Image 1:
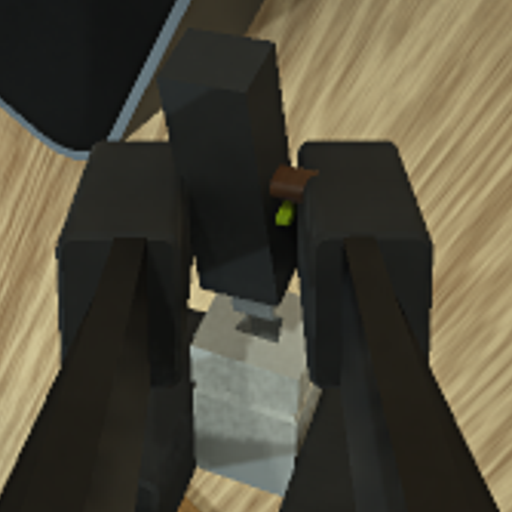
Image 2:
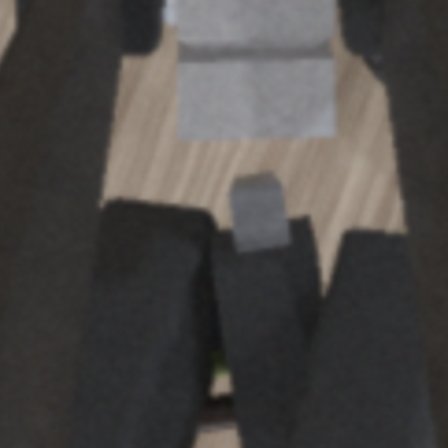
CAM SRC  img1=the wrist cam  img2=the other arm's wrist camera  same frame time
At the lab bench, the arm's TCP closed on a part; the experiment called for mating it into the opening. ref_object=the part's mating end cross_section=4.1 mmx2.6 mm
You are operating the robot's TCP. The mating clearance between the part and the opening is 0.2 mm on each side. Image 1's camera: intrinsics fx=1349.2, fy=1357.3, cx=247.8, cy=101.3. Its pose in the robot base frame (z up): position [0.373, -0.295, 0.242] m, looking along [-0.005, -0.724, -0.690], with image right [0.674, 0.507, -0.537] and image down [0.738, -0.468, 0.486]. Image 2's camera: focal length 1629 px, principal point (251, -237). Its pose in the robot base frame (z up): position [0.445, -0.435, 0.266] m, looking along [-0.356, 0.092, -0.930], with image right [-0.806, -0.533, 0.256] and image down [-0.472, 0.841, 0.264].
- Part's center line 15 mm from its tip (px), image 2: (280, 366)

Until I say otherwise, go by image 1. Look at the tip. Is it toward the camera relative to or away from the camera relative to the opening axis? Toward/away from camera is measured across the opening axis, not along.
Toward

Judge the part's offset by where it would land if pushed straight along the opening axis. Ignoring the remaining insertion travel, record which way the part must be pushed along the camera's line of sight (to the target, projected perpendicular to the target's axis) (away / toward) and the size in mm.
Away, 1 mm
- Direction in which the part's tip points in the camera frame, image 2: [-0.14, -0.98, -0.15]
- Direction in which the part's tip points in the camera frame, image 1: [0.12, 0.75, 0.65]
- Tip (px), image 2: (253, 180)

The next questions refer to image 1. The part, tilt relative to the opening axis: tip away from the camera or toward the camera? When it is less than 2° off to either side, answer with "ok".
Toward
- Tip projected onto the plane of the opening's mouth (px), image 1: (257, 334)
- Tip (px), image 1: (257, 306)
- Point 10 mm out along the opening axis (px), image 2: (254, 242)
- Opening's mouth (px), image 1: (261, 324)

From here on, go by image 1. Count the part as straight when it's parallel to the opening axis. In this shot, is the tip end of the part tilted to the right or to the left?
It's tilted to the right.

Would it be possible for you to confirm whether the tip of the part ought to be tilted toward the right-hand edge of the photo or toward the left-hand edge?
It ought to be tilted toward the left-hand edge.
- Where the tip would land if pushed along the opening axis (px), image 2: (253, 121)
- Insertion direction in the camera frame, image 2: [-0.01, -0.99, -0.14]
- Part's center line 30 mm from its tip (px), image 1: (216, 65)
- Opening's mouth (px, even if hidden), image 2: (253, 115)

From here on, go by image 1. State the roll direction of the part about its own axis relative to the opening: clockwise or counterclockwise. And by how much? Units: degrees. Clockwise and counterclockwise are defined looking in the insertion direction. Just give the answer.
Clockwise, 1°

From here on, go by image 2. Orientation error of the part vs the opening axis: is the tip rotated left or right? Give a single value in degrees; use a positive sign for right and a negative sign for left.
-7
